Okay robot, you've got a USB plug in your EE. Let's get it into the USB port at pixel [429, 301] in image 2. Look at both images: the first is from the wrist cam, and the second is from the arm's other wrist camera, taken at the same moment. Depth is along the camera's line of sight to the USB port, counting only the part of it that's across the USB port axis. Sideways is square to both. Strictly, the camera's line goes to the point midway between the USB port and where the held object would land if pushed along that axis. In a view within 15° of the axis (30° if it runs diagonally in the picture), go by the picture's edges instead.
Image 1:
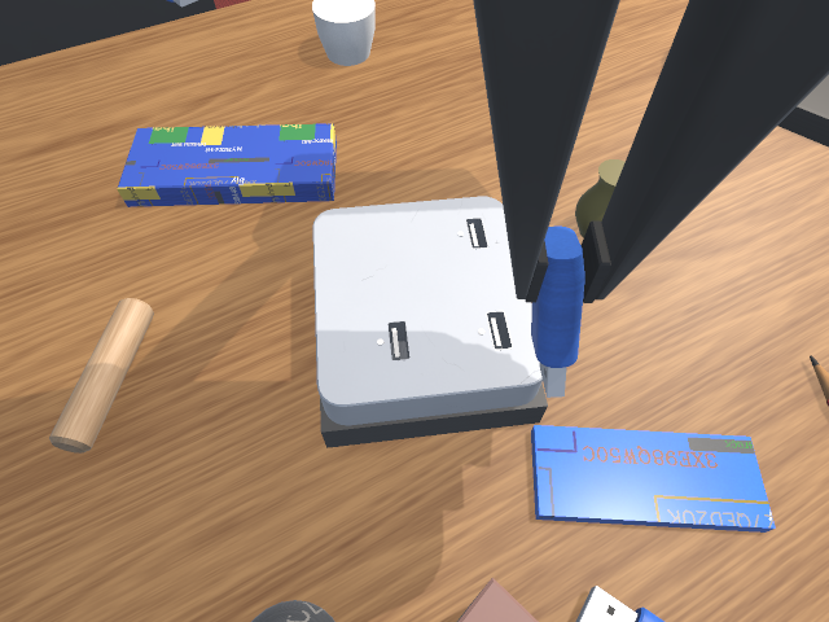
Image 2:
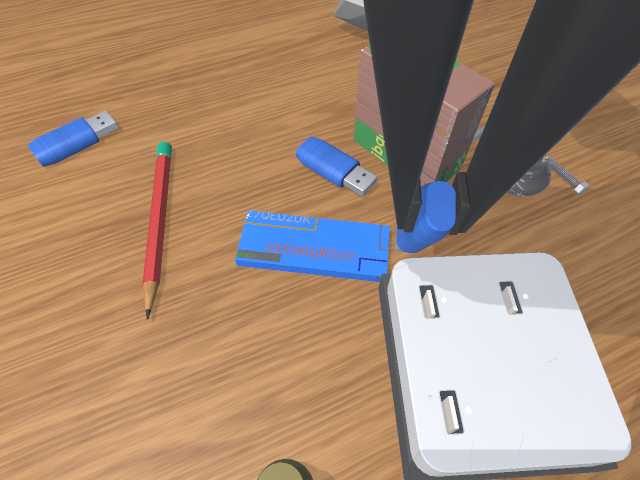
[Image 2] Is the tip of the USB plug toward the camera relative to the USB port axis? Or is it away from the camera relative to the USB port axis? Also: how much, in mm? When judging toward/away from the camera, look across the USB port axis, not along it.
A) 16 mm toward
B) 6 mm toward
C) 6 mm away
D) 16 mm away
D

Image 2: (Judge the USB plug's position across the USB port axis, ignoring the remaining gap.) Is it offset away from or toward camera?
Away

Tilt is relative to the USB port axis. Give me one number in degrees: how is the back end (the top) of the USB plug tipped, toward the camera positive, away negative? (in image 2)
+18°

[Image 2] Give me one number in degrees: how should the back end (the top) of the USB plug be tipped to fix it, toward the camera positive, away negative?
-18°

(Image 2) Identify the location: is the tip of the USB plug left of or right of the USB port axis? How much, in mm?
left, 17 mm

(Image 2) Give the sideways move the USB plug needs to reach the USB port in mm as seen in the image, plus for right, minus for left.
+17 mm

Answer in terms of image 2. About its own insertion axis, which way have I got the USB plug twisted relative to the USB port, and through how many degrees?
Clockwise, through 7 degrees.

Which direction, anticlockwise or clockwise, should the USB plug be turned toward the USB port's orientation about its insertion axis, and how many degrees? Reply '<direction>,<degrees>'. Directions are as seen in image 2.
anticlockwise,7

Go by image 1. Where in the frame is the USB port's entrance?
(499, 330)

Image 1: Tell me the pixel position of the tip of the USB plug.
(551, 381)

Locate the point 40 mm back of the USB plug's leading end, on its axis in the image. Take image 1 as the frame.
(559, 249)

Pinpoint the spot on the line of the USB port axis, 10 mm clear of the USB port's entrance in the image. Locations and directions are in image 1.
(503, 312)

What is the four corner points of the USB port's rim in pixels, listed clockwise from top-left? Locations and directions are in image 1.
(486, 312), (503, 311), (512, 347), (494, 349)

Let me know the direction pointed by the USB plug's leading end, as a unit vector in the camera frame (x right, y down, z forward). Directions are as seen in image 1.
[0.09, 0.81, 0.58]

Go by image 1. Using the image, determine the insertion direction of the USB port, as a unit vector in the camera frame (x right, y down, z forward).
[-0.02, 0.55, 0.84]

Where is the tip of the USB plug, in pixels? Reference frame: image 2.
(401, 235)

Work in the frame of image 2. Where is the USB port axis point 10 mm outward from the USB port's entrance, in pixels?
(435, 289)

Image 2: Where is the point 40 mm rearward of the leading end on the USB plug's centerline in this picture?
(438, 207)

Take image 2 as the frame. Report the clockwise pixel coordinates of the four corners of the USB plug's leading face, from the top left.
(396, 219), (408, 220), (406, 252), (394, 251)

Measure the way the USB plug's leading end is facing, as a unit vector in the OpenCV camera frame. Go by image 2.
[-0.09, 0.21, 0.97]

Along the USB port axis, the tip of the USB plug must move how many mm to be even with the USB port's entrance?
10 mm

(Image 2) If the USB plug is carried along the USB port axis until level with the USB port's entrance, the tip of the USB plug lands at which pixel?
(397, 249)

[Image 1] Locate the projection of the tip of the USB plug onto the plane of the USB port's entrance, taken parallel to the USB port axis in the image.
(544, 396)
